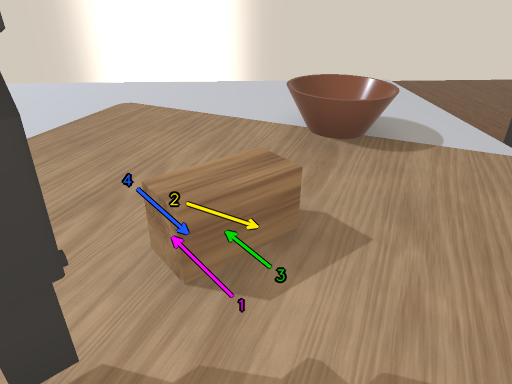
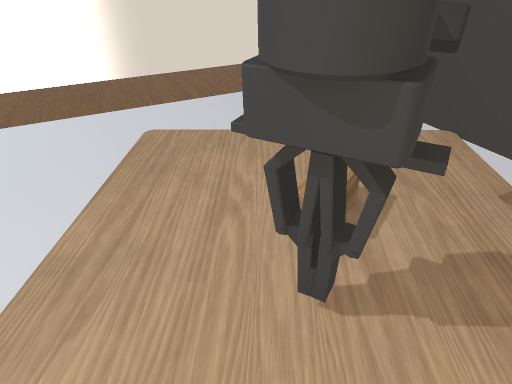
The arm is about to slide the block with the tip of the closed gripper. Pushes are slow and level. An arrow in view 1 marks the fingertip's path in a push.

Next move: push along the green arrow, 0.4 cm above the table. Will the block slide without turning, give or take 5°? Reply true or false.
true
